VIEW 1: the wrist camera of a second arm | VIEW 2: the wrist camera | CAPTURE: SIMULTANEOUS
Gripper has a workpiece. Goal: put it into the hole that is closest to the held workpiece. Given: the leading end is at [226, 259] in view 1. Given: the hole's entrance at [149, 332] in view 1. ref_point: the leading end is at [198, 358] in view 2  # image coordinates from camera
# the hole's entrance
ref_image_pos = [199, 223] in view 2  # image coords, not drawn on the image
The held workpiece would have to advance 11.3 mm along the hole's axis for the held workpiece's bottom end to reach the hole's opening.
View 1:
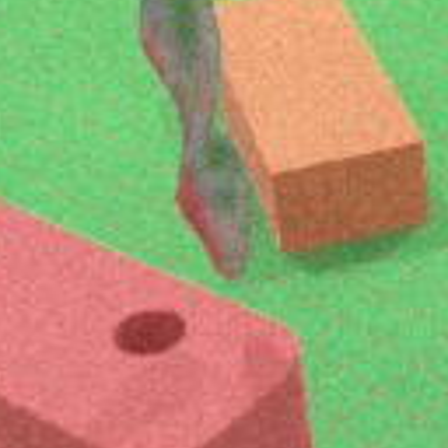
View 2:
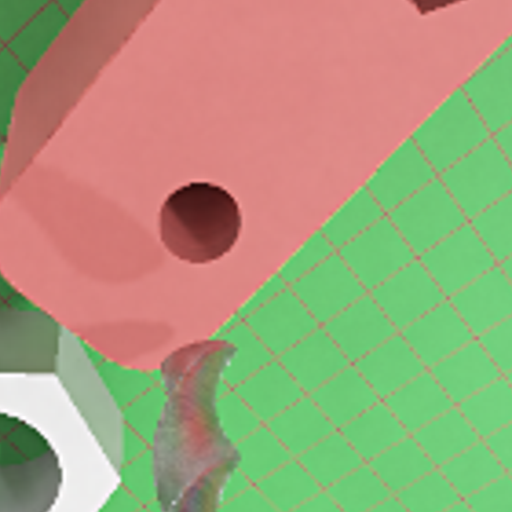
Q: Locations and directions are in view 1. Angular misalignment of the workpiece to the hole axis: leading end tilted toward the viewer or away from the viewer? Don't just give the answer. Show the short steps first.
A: If it were straight, the workpiece would be seen about 54° from end-on
It's seen about 52° from end-on
Its rear end leans 54 - 52 = 2° toward the viewer, so its leading end points away from the viewer
So: Away
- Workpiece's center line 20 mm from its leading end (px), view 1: [201, 138]
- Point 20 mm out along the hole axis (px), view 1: [125, 215]
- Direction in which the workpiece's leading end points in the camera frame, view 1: [0.06, 0.77, 0.63]
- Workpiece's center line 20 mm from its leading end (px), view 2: [196, 445]
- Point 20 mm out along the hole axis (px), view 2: [205, 301]
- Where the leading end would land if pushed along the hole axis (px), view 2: [195, 314]
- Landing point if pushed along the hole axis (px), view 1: [237, 323]
